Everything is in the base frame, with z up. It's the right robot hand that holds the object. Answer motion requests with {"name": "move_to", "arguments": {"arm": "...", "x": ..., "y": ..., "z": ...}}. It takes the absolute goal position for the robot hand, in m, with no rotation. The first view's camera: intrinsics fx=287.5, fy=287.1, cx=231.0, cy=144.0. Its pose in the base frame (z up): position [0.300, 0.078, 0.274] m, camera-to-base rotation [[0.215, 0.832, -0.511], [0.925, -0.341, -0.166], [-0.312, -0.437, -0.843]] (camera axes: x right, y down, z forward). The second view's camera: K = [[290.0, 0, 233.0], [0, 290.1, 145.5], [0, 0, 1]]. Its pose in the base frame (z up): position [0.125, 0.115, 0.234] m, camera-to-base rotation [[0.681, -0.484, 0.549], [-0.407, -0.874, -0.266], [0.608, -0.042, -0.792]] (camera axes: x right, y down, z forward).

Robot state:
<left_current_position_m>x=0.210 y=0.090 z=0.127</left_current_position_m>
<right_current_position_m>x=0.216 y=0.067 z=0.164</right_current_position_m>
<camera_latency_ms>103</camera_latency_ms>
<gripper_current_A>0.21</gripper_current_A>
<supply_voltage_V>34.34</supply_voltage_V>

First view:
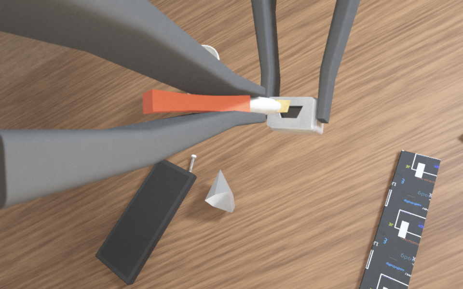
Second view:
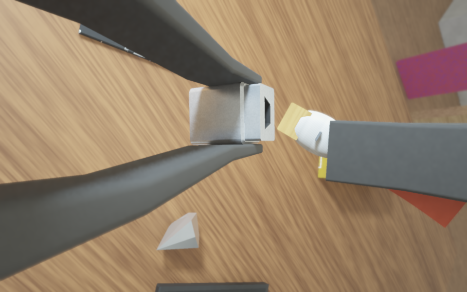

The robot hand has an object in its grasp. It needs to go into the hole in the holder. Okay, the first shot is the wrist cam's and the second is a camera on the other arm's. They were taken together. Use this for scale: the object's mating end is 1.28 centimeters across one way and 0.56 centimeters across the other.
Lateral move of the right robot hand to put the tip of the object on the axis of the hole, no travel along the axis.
{"name": "move_to", "arguments": {"arm": "right", "x": 0.218, "y": 0.068, "z": 0.164}}
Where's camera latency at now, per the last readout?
103 ms
